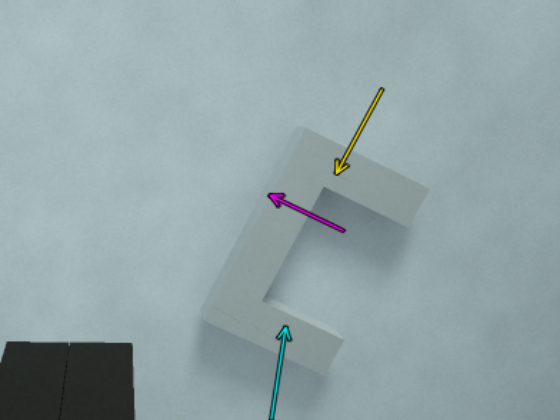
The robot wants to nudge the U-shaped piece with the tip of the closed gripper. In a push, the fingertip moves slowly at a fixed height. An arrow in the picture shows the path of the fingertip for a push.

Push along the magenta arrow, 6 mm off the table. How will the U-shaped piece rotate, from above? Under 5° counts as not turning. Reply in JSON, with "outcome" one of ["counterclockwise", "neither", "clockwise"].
{"outcome": "counterclockwise"}

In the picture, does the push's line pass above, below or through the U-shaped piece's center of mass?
Above it

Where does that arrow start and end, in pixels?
From (343, 230) to (270, 195)
